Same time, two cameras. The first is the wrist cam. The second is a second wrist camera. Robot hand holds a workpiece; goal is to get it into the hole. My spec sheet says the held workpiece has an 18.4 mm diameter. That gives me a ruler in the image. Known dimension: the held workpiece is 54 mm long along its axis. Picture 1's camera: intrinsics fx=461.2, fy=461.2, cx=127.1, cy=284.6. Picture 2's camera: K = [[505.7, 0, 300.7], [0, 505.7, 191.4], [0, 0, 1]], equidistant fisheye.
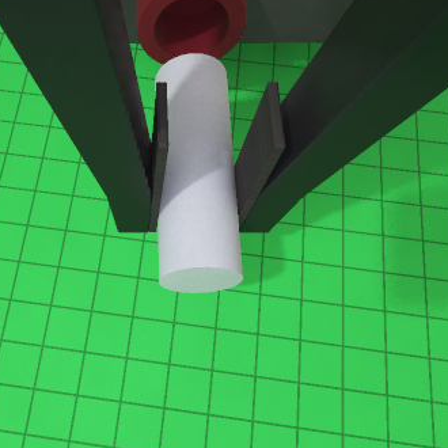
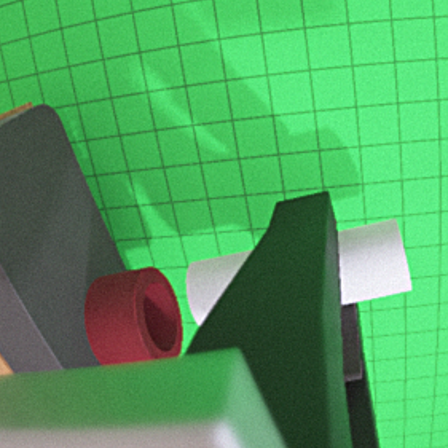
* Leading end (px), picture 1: (190, 81)
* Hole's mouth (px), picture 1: (191, 29)
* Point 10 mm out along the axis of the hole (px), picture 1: (193, 61)
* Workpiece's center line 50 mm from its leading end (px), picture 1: (199, 263)
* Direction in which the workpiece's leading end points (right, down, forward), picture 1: [0.00, -0.95, 0.30]
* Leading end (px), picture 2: (200, 295)
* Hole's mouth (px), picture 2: (161, 316)
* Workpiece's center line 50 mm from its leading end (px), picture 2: (387, 257)
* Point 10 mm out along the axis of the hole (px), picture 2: (195, 310)
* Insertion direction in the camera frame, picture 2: [-0.96, 0.23, 0.14]
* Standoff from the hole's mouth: 10.1 mm
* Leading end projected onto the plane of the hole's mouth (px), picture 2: (167, 301)
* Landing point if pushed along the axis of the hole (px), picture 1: (188, 49)
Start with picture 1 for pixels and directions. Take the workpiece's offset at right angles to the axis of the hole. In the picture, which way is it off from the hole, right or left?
left
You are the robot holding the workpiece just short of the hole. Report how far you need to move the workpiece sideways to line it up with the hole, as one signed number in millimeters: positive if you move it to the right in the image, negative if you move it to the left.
+1.0 mm
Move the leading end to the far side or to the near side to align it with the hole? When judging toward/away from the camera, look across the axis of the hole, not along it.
Near side
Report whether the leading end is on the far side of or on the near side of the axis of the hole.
Far side
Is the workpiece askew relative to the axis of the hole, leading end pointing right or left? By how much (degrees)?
Right, 0.5°
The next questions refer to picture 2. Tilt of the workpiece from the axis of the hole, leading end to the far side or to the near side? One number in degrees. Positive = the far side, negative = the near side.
-0.3
